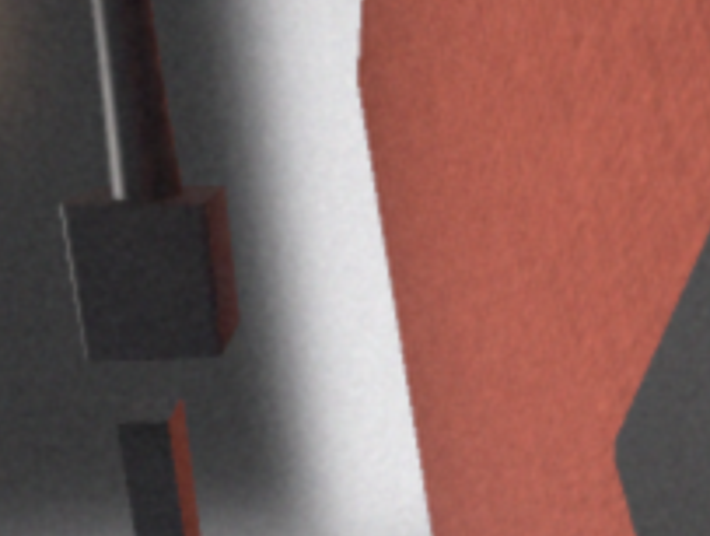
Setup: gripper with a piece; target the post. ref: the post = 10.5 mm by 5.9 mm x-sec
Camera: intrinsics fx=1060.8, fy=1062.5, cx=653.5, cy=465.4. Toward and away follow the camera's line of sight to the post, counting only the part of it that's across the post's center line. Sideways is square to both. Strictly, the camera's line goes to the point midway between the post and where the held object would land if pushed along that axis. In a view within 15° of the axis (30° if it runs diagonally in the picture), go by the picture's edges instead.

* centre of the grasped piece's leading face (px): (168, 340)
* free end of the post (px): (150, 409)
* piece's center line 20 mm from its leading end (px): (146, 180)
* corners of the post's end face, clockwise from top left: (134, 398), (182, 396), (168, 420), (116, 423)
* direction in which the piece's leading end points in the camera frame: [-0.03, 0.94, 0.35]
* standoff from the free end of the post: 8.3 mm
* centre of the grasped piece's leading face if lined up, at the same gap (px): (141, 346)
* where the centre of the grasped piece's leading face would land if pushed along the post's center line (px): (177, 402)
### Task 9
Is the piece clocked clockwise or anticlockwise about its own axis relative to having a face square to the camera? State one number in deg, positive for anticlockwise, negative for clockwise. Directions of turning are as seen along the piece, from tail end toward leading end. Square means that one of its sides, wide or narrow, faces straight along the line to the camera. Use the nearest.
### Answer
-11
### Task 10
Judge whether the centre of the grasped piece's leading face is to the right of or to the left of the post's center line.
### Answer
right
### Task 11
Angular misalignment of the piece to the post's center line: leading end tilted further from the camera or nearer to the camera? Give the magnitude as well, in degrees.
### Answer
0 degrees
